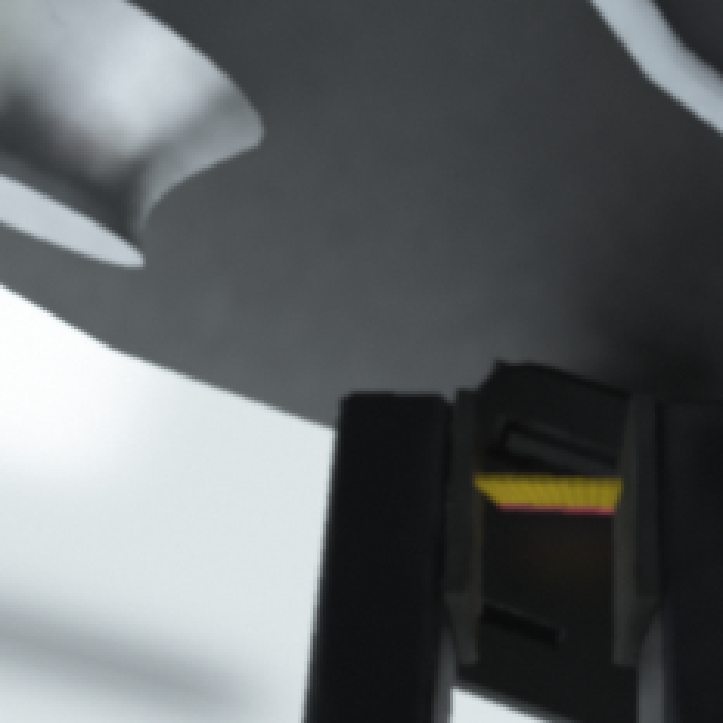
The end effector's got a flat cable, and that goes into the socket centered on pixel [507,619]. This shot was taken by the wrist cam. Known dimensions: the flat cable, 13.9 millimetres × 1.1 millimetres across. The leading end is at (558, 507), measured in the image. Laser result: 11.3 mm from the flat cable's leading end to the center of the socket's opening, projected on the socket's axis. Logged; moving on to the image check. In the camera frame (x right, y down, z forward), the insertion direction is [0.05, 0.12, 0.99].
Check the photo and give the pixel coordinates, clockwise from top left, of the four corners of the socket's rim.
(458, 592), (562, 630), (556, 647), (452, 609)

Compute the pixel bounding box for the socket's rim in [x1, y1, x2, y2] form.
[452, 592, 562, 647]

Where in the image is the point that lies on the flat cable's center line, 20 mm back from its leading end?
(552, 495)

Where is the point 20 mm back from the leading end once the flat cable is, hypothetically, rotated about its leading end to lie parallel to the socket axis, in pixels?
(547, 487)

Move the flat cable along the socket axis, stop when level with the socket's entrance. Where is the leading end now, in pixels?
(563, 516)

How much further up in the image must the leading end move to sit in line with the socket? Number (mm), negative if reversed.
-14

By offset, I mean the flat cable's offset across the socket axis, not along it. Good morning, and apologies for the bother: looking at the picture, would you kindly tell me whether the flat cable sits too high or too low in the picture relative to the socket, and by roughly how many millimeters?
Too high, by 14 mm

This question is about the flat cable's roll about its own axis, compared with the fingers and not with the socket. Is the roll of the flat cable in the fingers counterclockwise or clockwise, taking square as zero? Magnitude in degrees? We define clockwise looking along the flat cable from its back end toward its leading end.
2° clockwise

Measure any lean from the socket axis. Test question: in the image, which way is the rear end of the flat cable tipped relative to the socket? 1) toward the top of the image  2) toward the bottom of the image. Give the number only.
2

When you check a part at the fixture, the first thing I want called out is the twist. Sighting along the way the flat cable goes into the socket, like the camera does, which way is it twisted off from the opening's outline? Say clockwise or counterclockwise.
counterclockwise

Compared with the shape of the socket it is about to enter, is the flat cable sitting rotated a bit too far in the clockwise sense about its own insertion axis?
No
